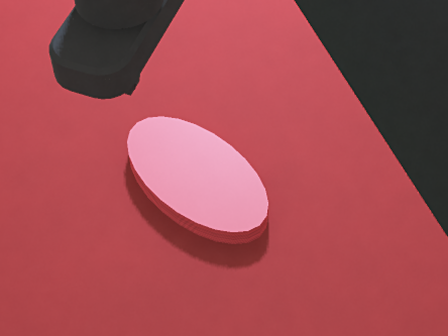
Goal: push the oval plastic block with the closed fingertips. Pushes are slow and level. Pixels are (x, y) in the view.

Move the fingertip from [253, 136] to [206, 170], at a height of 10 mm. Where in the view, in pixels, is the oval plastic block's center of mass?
[196, 177]

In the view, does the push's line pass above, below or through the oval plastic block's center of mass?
Through it

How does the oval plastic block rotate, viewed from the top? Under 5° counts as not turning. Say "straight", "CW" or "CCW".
straight
